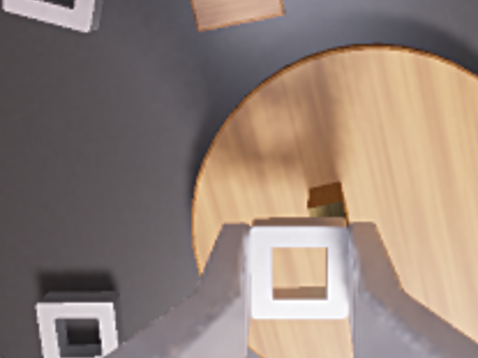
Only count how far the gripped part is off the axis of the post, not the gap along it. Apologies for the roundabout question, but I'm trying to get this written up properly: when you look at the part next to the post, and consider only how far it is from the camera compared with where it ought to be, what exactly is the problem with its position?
It's too far from the camera

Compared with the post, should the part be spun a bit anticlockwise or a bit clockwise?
anticlockwise

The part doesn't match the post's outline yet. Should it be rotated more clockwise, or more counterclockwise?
It should be rotated more counterclockwise.

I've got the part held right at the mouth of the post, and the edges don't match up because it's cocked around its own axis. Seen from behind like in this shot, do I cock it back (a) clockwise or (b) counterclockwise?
b

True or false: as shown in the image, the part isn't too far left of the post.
False

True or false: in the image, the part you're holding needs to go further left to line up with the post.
False

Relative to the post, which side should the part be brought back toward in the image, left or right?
Right
